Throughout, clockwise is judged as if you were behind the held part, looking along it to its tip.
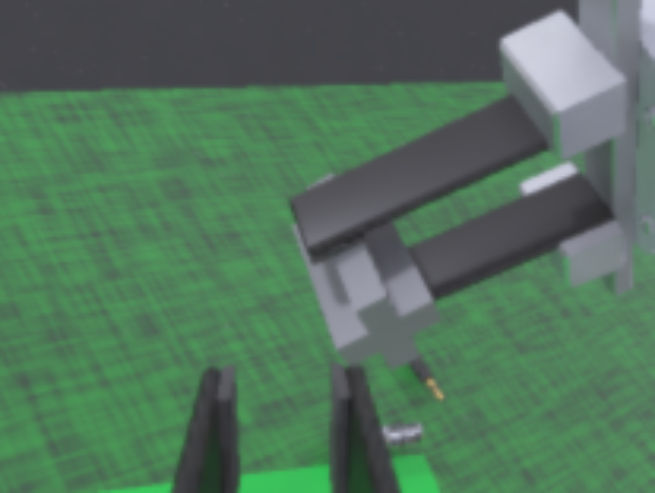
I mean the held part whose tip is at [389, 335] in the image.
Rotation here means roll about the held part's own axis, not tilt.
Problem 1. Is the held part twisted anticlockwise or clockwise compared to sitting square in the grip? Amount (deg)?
5.9° clockwise
